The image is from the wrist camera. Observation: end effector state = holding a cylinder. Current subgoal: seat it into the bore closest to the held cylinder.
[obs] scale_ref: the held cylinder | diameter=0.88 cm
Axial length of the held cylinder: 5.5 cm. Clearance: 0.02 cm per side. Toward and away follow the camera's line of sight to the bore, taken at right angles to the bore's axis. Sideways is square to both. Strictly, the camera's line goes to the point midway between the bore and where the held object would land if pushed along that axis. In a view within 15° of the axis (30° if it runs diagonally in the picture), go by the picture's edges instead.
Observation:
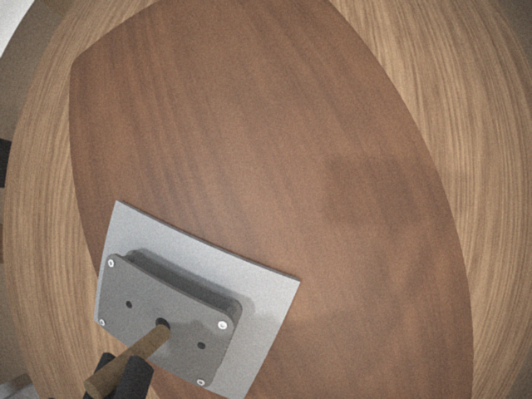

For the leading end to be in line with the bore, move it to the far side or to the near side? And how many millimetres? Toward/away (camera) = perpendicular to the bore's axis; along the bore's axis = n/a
Far side, 0.1 mm

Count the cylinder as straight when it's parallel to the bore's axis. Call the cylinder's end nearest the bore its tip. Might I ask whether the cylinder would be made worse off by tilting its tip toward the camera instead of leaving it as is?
Yes

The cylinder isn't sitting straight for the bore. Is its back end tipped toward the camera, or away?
Away
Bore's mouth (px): (162, 325)
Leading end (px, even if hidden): (163, 331)
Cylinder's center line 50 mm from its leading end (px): (99, 384)
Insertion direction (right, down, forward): [0.10, 0.07, 0.99]
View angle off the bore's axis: 41.0 deg
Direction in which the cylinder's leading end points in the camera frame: [0.13, 0.04, 0.99]
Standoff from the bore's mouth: 2.5 mm
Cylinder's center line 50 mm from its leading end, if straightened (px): (101, 383)
